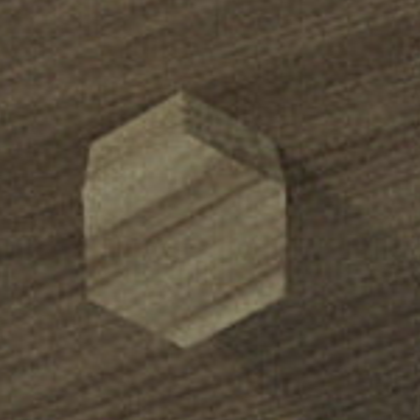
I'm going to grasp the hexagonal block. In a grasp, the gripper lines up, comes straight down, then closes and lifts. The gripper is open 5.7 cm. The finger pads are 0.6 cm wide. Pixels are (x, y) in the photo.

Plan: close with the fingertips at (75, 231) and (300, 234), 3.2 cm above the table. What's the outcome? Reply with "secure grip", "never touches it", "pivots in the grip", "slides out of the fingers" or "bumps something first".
secure grip
